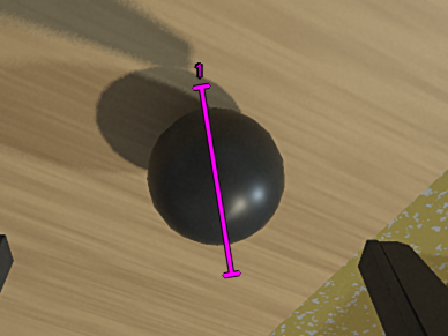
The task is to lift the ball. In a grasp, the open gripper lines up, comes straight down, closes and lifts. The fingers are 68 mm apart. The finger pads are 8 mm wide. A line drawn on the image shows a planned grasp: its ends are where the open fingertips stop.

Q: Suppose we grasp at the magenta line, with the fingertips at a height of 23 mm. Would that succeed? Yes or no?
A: Yes
